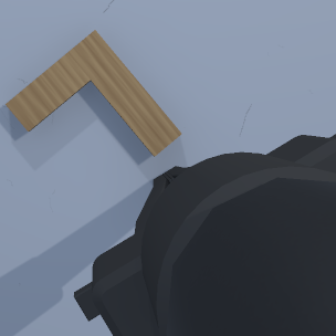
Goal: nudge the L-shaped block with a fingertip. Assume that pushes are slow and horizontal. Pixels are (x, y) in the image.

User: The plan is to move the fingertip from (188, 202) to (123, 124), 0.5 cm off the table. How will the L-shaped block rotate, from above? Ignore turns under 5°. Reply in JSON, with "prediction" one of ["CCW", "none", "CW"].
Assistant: {"prediction": "none"}
